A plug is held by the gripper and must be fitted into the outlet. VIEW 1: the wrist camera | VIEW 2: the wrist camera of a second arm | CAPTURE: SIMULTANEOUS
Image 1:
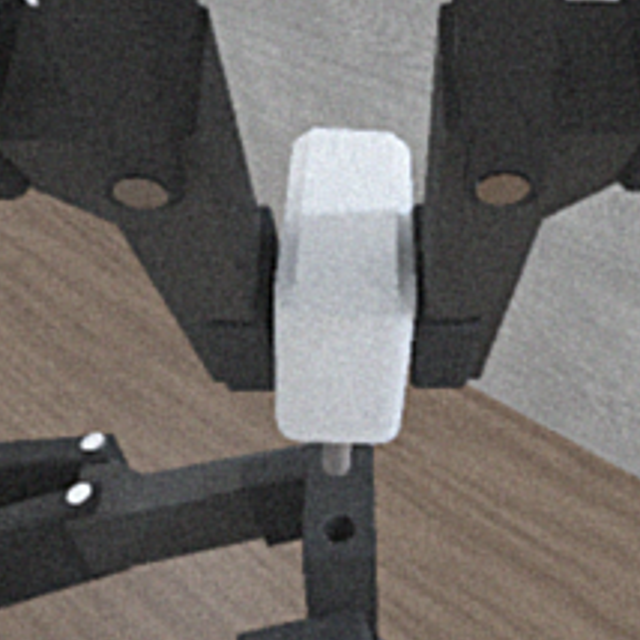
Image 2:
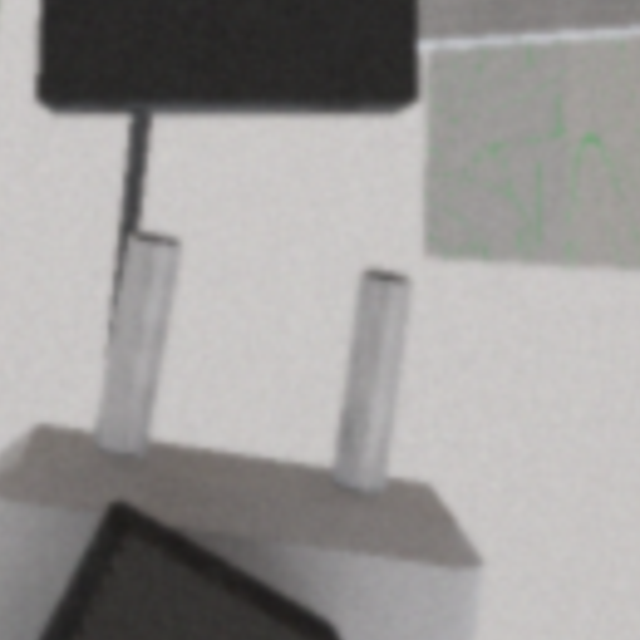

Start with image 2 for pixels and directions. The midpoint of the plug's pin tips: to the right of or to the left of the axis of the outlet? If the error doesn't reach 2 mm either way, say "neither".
Right
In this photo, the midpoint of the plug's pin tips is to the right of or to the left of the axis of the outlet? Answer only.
Right
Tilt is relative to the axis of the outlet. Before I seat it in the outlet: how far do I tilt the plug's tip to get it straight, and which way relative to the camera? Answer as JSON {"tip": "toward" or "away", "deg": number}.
{"tip": "away", "deg": 4}
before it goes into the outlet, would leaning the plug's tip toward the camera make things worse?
yes
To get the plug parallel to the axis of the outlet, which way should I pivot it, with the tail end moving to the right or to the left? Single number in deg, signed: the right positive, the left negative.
+10
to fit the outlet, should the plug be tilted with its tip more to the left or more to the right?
left
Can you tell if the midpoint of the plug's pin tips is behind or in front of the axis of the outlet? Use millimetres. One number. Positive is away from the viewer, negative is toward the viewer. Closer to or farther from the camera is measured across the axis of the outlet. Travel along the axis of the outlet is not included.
0
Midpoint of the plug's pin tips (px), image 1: [337, 418]
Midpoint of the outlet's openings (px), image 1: [340, 483]
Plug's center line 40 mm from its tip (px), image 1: [347, 231]
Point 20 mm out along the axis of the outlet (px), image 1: [335, 393]
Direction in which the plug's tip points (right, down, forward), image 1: [-0.07, 0.73, 0.68]
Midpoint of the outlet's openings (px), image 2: [227, 109]
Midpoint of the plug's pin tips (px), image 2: [273, 253]
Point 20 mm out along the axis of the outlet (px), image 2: [226, 367]
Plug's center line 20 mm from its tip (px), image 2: [230, 518]
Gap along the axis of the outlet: 11 mm
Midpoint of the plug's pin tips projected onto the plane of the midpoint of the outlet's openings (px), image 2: [272, 109]
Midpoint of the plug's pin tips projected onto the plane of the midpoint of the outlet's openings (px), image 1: [340, 467]
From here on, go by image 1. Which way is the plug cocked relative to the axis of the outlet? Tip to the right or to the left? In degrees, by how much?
Left, 4°
